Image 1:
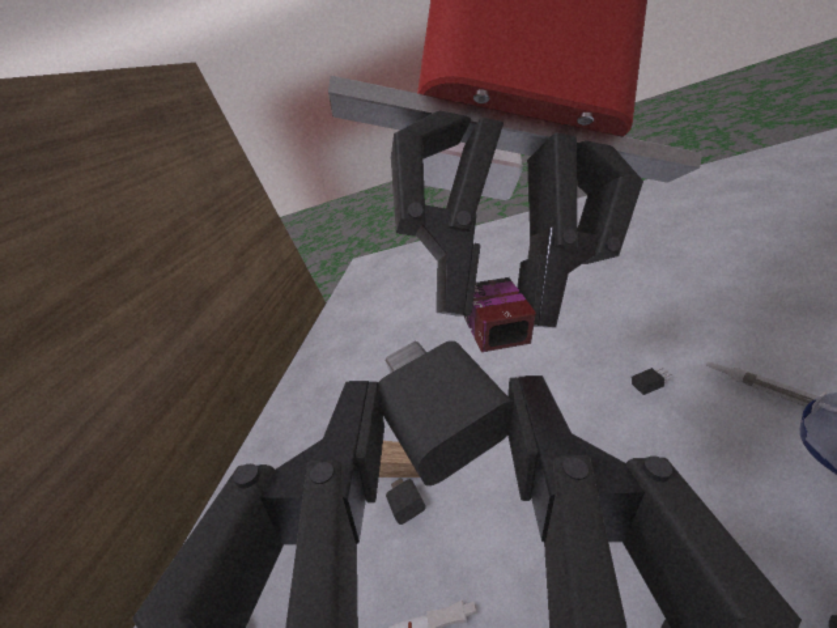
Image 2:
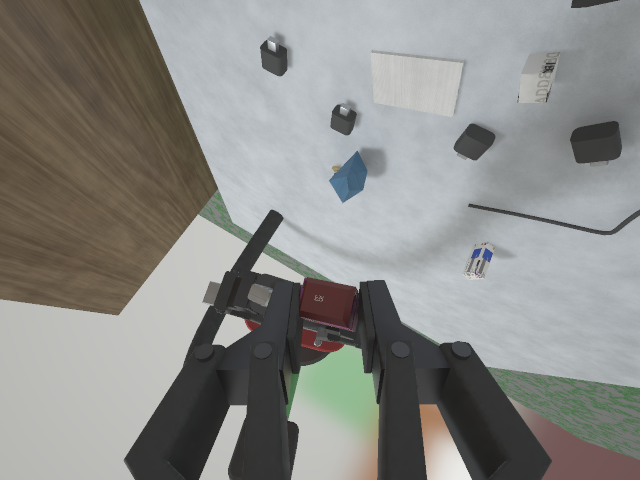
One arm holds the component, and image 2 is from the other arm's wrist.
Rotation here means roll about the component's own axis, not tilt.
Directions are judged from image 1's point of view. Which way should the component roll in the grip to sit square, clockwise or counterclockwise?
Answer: Clockwise
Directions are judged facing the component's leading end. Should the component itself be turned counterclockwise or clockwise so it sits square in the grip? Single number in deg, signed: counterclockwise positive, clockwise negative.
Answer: 7
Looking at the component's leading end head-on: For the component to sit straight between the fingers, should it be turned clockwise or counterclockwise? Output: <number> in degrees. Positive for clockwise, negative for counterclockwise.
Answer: -7
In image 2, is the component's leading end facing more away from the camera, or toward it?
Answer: Toward
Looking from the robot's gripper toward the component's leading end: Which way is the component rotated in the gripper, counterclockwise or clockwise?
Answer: Counterclockwise
